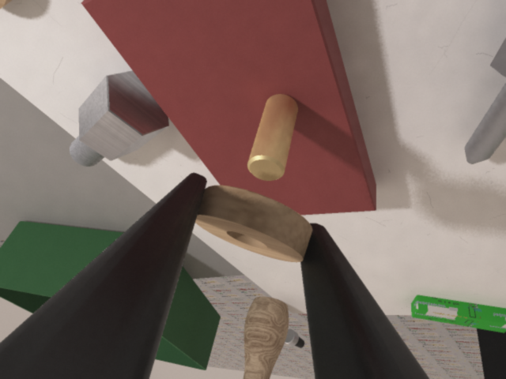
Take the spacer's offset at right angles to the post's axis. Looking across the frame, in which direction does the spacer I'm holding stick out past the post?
To the right.
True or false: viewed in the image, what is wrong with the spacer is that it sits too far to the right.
True
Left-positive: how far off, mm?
-0.9 mm
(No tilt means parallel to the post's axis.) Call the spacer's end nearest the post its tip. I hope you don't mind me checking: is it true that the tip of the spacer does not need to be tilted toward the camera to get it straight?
Yes
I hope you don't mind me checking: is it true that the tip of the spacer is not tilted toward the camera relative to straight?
No
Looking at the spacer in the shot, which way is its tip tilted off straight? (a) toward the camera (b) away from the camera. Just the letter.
a
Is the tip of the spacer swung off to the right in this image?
Yes.
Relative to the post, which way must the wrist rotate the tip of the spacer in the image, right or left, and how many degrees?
Left, 6 degrees
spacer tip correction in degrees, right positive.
-6
